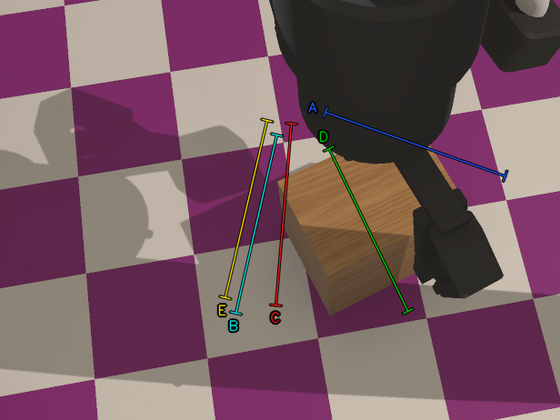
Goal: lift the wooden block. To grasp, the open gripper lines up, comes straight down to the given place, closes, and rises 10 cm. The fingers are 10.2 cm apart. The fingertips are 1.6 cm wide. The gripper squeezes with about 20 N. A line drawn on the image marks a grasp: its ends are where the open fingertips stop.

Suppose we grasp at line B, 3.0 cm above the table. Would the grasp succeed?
No.
